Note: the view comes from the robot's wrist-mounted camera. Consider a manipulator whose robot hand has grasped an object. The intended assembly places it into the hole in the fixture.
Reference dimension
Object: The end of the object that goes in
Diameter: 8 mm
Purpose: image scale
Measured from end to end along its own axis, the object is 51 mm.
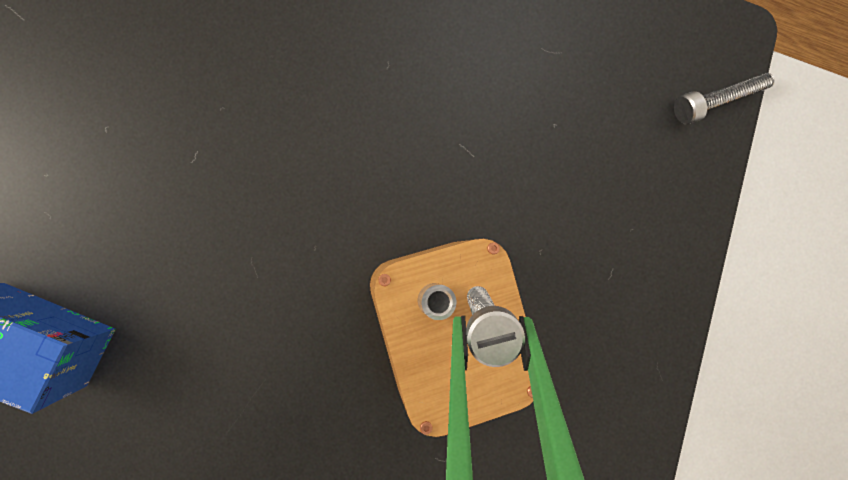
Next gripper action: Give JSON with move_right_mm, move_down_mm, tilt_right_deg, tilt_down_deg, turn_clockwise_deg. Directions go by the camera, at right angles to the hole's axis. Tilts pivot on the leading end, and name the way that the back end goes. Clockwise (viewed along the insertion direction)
{"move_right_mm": -12.4, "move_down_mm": 3.0, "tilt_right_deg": 9, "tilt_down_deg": -8, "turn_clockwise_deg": 0}
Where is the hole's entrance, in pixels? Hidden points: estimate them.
(439, 302)
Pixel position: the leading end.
(477, 296)
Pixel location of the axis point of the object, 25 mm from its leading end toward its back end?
(485, 314)
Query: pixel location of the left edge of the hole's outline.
(427, 302)
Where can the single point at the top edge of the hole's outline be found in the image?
(439, 291)
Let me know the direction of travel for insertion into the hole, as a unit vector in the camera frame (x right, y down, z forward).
[-0.14, 0.02, 0.99]
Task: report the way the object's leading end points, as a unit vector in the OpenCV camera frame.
[0.01, -0.12, 0.99]
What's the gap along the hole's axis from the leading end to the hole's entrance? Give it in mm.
Can't tell exactly from nearly end-on: roughly 2 to 22 mm. A side view would settle it.
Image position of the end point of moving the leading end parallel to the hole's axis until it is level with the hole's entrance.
(471, 294)
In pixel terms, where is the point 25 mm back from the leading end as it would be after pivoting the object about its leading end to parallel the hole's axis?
(497, 302)
